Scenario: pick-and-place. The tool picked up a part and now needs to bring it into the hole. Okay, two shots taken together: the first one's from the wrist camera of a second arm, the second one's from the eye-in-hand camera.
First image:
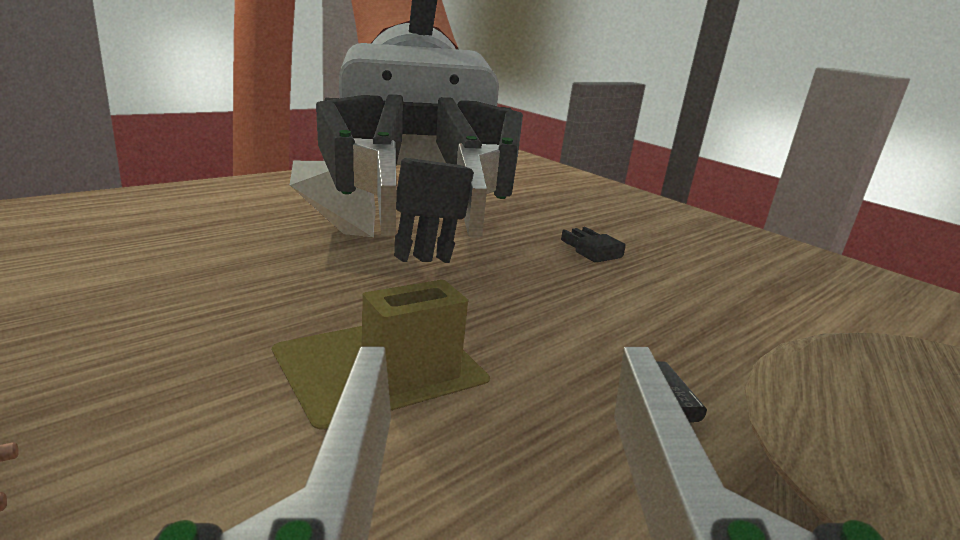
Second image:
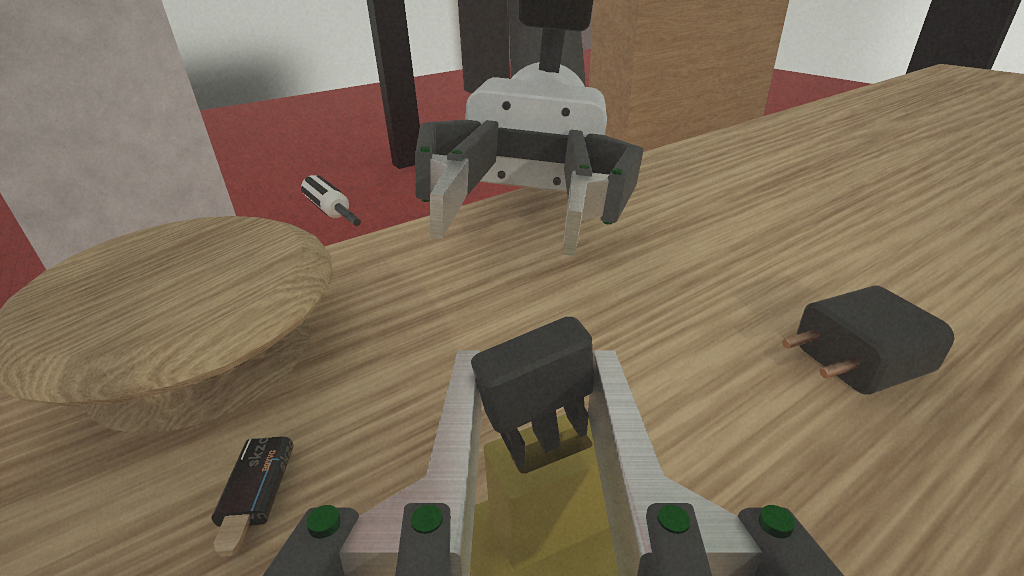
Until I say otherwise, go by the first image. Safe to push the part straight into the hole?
Not yet. Tilt the part's top 6° left and 8° toward the camera, pivoting on its tip. Shift the part 1.3 mm left and 6.9 mm toward the camera. Then guide it straight in.
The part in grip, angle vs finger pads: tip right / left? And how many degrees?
8° left
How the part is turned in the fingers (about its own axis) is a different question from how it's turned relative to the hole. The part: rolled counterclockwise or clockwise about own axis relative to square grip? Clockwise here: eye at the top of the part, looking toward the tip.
counterclockwise
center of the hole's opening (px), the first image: [416, 296]
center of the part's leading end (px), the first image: [422, 259]
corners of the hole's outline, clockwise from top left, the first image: [382, 297], [438, 287], [448, 296], [392, 307]
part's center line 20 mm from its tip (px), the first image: [431, 205]
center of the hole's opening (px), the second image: [551, 449]
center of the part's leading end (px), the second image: [546, 439]
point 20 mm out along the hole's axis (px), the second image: [552, 396]
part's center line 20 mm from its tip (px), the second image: [538, 390]
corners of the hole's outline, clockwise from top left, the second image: [508, 452], [579, 425], [594, 445], [521, 475]
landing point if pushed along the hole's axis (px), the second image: [546, 469]
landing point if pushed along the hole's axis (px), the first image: [420, 288]
